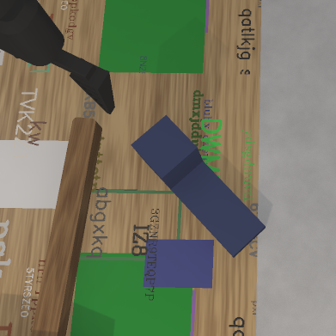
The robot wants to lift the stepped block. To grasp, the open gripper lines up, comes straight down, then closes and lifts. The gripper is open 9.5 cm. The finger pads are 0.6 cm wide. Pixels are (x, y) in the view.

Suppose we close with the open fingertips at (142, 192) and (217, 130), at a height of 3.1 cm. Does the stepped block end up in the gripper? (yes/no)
yes
